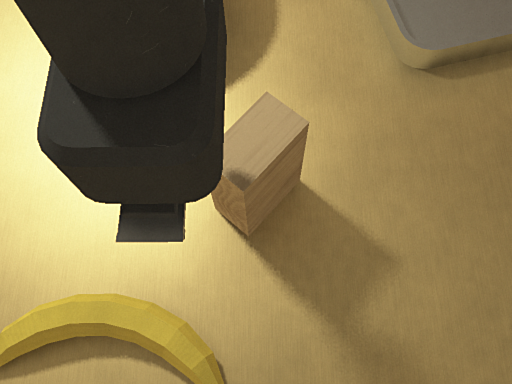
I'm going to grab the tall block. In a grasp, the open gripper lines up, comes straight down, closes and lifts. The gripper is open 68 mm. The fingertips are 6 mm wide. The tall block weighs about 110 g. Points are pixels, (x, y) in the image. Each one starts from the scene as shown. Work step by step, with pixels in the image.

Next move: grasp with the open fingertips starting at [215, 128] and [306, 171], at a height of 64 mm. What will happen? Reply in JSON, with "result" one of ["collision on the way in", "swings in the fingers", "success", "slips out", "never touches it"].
Way in: clear.
The fingers overlap it by 26 mm from their tips.
Width at the pads: 36 mm
Once gripped, the pads press on it about 10° from head-on.
Weight: about 110 g
Center of mass: [256, 170], 7 mm horizontally from the middle of where it's gripped
The pads can hold that.
Answer: {"result": "success"}

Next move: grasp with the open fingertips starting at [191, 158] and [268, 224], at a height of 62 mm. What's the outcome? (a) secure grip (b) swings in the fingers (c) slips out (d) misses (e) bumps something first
Way in: clear.
The fingers overlap it by 28 mm from their tips.
Width at the pads: 34 mm
Once gripped, the pads press on it head-on.
Weight: about 110 g
Center of mass: [256, 170], 30 mm horizontally from the middle of where it's gripped
The pads can hold that.
Answer: a
